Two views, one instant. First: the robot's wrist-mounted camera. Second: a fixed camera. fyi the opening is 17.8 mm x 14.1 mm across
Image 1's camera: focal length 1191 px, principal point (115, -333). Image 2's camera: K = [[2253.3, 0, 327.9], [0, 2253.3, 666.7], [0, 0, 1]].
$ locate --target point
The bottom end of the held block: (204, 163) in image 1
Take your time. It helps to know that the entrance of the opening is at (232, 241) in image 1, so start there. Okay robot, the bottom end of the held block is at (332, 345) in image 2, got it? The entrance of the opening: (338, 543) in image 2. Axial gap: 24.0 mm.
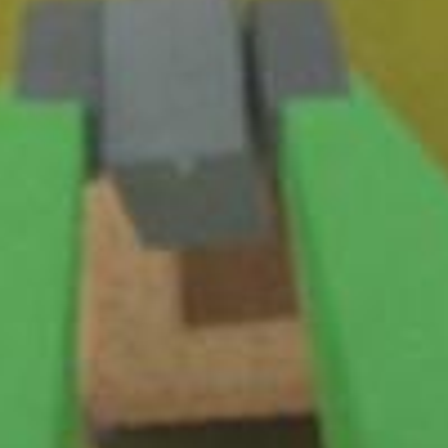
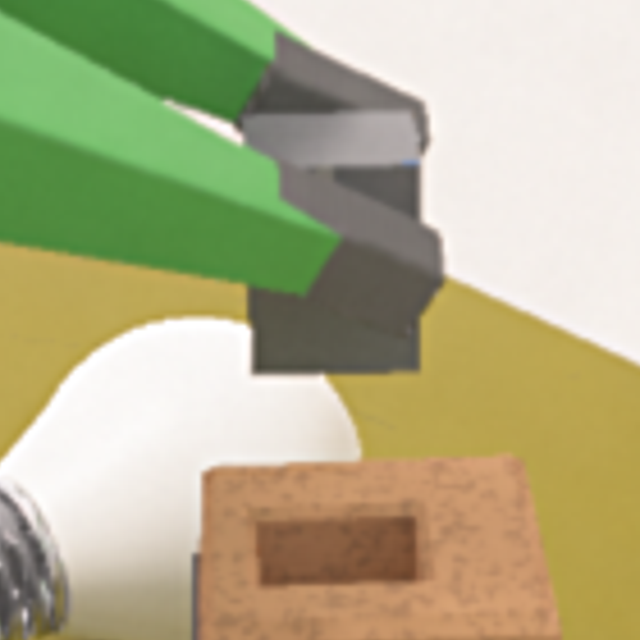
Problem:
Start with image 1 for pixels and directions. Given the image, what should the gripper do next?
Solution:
It's lined up and straight, so slide it straight in.
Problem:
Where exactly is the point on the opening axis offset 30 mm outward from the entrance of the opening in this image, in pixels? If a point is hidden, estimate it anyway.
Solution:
(195, 137)
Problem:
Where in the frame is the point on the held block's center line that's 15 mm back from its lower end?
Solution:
(182, 102)
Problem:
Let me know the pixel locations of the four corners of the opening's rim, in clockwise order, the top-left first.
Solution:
(172, 173), (282, 162), (299, 316), (179, 325)
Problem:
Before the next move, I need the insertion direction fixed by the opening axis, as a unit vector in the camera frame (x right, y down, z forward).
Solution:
[0.20, 0.69, 0.69]
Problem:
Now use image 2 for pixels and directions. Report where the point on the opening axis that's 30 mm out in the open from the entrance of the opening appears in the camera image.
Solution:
(335, 292)
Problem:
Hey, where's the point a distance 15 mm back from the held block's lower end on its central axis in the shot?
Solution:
(330, 209)
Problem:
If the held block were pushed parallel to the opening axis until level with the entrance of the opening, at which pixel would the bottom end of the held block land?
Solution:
(335, 543)
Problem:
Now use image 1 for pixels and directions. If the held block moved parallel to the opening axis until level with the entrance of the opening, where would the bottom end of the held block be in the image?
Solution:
(232, 244)
